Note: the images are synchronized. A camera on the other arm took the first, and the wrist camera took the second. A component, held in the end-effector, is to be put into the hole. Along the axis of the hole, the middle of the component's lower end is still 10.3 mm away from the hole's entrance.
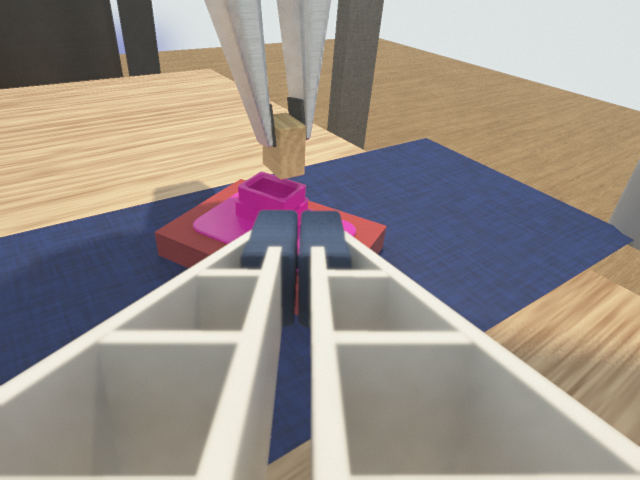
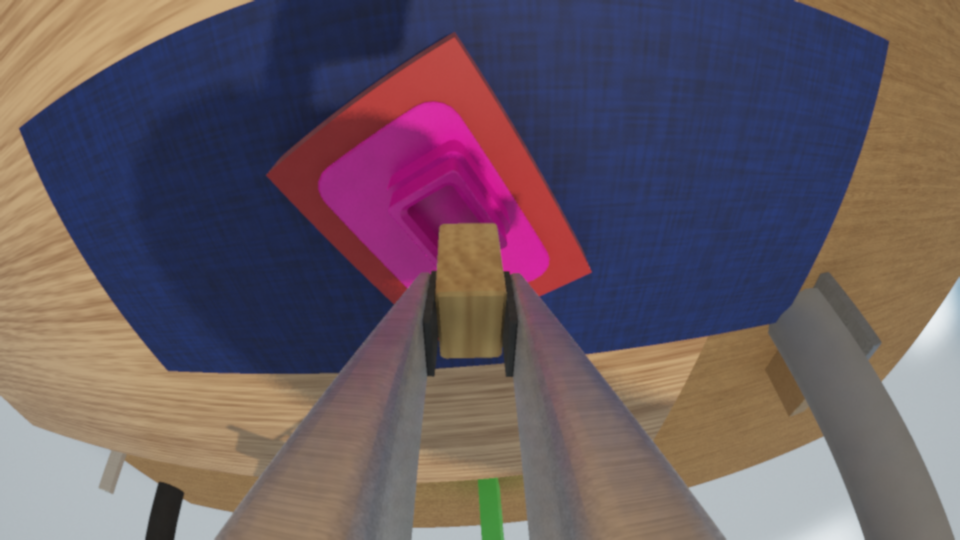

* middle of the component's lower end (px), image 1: (283, 169)
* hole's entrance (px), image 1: (272, 185)
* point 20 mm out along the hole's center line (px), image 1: (272, 153)
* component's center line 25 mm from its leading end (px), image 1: (283, 126)
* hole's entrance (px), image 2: (449, 228)
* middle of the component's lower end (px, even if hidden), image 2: (468, 256)
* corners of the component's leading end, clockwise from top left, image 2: (442, 224), (494, 224), (491, 283), (445, 284)
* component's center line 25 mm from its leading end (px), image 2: (470, 319)
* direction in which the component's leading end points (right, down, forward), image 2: [-0.04, -0.64, 0.77]
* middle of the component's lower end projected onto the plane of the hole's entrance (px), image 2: (467, 235)
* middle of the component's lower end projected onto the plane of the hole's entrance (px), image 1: (282, 185)
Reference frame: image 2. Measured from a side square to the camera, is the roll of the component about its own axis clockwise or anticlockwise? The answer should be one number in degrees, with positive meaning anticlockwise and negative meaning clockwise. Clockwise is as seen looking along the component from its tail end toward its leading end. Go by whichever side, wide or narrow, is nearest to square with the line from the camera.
-1
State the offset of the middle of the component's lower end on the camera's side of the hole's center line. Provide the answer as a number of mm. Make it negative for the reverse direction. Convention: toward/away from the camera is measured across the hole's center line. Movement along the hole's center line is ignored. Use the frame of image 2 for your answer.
-2.7
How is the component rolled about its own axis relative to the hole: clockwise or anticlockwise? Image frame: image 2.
clockwise
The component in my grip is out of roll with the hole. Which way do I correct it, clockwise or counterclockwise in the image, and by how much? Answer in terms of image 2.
Counterclockwise, by 31°.
